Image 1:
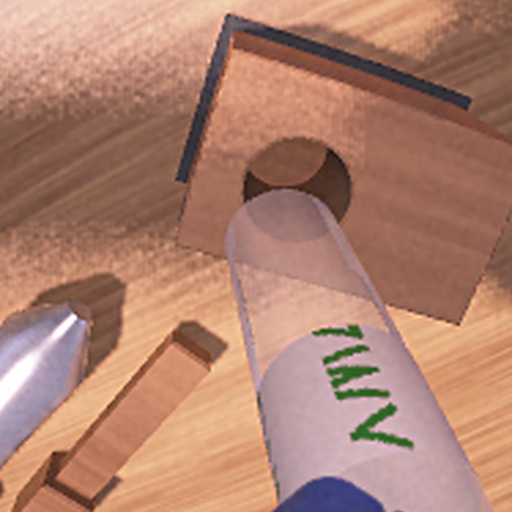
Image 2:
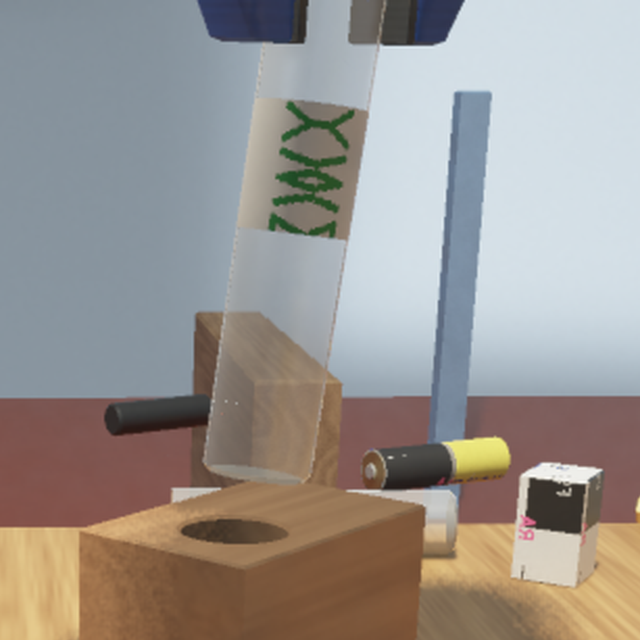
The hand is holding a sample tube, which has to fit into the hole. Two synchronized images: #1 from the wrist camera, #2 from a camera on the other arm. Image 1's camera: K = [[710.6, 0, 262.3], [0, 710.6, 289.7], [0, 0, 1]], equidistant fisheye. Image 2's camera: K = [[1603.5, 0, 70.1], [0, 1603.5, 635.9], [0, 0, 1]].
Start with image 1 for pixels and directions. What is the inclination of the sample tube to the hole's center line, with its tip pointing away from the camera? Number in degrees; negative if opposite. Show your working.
If it were straight, the sample tube would be seen about 21° from end-on
It's seen about 27° from end-on
Its rear end leans 27 - 21 = 6° away from the camera, so its tip points towards the camera
Answer: -6
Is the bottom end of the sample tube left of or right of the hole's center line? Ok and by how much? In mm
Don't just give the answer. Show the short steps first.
Tip at (281, 240), hole at (298, 193)
Gap along the axis ≈ 10.7 mm
Pushed straight in, it lands at (277, 218)
Its miss has a component of 25.4 px left
Scale that way ≈ 5.9 px/mm
Offset = 25.4 / 5.9 = 4.3 mm
Answer: Left, 4.3 mm
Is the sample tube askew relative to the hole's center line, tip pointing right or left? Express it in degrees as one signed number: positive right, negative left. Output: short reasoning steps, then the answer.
Tip at (281, 240)
50 mm back along its center line: (363, 459)
If it were straight, that would be at (312, 430)
The difference has a component of 43.5 px right
At about 10.46 px/mm, that's 43.5 / 10.46 = 4.2 mm
Its rear end leans asin(4.2 / 50) = 5° that way, so its tip points left
Answer: -5
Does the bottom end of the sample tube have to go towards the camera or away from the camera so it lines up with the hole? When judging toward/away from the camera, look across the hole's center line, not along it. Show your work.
Image 1: tip at (281, 240), hole at (298, 193)
Image 2: tip at (255, 474), hole at (234, 528)
Let g be the gap along the axis, d the offset away from image 1's camera, and s the offset to the right in image 1
s ≈ -4.3 mm
In image 1 it looks 6.5 mm out along the axis: 0.3 g + 0.95 d + 0.06 s = 6.5
In image 2 it looks 9.2 mm out along the axis: 0.97 g - 0.02 d + 0.25 s = 9.2
Solving: g = 10.7 mm, d = 3.7 mm
Answer: Towards
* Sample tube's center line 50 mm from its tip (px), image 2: (302, 164)
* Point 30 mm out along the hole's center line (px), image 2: (240, 353)
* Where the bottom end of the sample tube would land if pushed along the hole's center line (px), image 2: (253, 536)
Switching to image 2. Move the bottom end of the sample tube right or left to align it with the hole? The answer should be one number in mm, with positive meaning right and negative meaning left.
-3.3
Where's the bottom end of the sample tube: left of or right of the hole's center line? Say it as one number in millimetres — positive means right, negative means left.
+3.3
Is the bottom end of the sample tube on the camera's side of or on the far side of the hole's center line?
Camera's side
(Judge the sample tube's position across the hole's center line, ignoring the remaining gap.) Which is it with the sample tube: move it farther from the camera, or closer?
Move it farther from the camera, 4.6 mm.
